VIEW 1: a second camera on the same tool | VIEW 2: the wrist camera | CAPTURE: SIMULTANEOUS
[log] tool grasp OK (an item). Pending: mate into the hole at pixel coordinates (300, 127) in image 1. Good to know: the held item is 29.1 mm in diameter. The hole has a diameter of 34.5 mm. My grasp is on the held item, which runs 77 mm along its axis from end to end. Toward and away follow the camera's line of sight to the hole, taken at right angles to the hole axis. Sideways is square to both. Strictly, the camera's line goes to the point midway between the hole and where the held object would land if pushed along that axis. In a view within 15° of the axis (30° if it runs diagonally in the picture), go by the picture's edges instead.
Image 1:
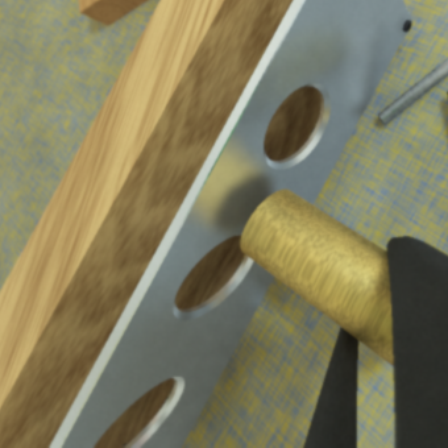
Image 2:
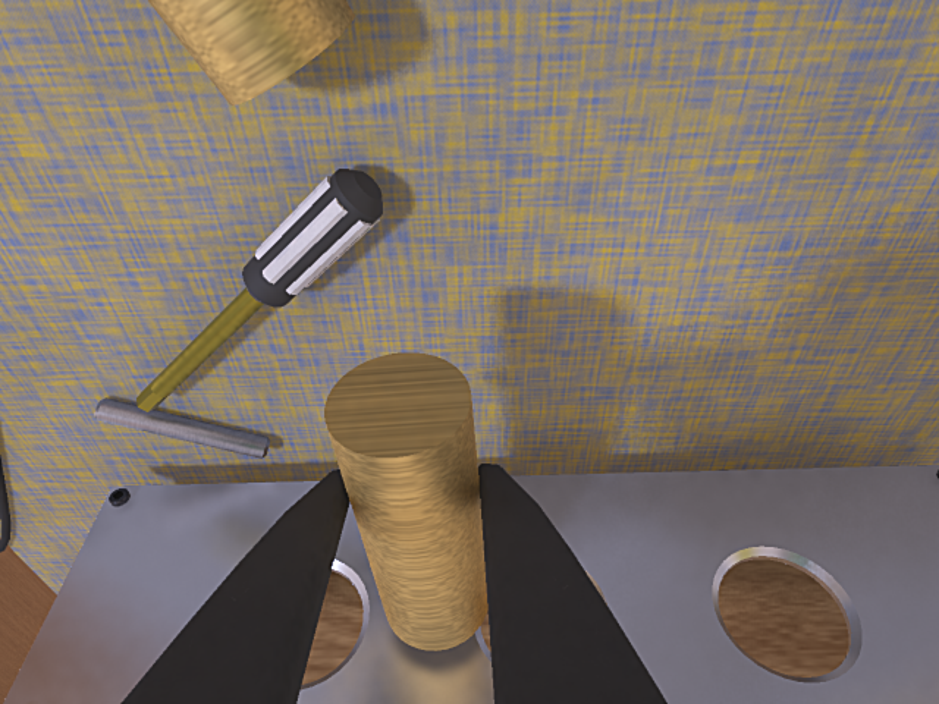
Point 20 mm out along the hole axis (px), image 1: (339, 150)
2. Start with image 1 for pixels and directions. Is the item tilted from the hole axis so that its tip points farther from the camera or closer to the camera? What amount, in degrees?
Closer, 1°
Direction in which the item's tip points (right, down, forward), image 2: [0.07, 0.76, 0.65]
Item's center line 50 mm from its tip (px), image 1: (374, 294)
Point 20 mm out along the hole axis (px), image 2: (285, 584)
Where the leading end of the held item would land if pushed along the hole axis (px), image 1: (257, 212)
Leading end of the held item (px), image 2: (437, 597)
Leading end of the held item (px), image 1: (269, 221)
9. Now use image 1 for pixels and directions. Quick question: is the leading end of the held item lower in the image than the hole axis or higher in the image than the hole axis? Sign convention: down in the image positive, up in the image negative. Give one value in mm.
37.3
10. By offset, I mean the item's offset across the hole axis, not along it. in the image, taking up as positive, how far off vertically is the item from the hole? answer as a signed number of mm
-37.3 mm
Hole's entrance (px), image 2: (301, 618)
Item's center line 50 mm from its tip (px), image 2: (414, 486)
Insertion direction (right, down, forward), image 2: [0.04, 0.74, 0.67]
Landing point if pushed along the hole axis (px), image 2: (438, 609)
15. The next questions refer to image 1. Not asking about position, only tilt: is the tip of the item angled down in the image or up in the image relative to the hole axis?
Down
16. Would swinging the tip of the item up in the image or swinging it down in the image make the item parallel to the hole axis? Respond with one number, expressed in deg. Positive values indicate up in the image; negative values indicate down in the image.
2
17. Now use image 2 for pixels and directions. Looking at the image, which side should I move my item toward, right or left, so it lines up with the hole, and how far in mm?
Left, 36.6 mm
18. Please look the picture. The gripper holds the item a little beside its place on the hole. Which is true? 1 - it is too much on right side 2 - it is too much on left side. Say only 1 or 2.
1
